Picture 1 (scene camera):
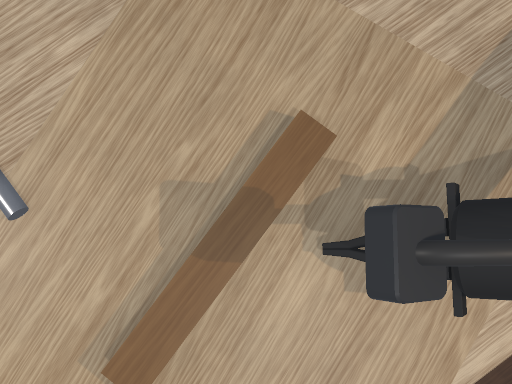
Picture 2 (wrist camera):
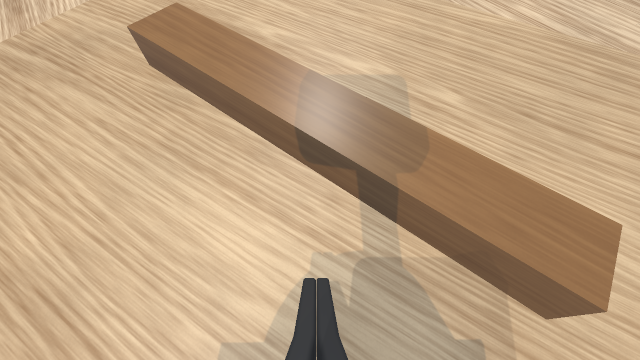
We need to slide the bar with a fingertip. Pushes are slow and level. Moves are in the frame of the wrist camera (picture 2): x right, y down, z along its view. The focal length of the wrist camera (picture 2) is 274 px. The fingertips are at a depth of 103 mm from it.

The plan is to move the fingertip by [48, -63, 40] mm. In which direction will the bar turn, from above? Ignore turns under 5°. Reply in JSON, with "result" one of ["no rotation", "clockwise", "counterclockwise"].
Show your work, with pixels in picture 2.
The push goes from [316, 298] to [410, 143].
In picture 2, it goes mostly up.
The center of mass is at [314, 121]. Projected to the push's height, it's at [314, 127].
The push's line passes right of the center of mass.
Pushing up, right of the center of mass, turns it counterclockwise.
Answer: {"result": "counterclockwise"}
